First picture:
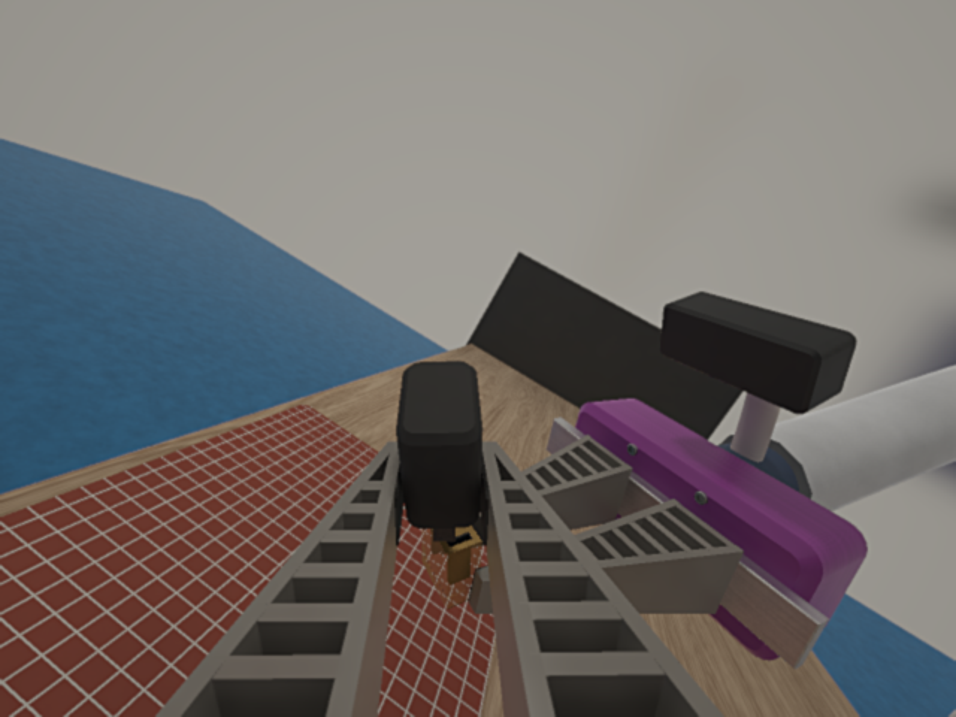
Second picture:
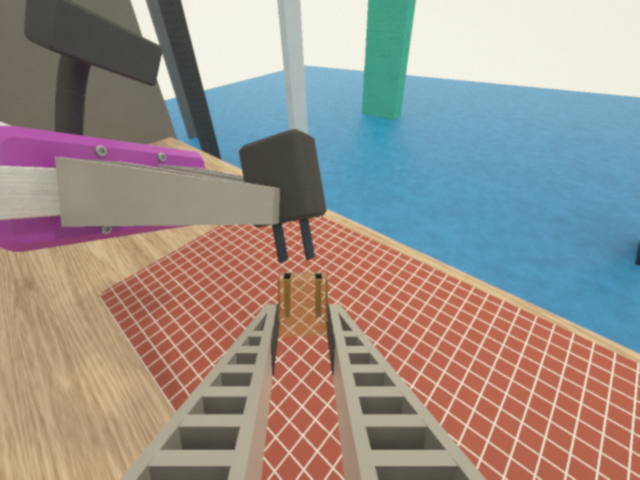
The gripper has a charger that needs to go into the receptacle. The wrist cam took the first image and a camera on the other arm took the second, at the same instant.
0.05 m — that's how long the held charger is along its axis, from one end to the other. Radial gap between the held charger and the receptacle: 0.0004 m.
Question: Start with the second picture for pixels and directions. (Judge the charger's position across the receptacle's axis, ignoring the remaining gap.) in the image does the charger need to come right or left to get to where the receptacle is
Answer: right
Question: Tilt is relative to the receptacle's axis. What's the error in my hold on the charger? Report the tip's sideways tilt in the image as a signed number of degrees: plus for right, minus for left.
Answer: 10°
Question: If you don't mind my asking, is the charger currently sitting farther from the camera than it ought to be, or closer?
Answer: farther
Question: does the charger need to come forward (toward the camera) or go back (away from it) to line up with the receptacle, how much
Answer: forward, 3.2 mm
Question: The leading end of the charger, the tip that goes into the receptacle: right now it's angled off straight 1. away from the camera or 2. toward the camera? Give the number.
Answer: 2
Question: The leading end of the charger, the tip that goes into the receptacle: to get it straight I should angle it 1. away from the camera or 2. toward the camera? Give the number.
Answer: 1
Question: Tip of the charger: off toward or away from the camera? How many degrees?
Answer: Toward, 6°
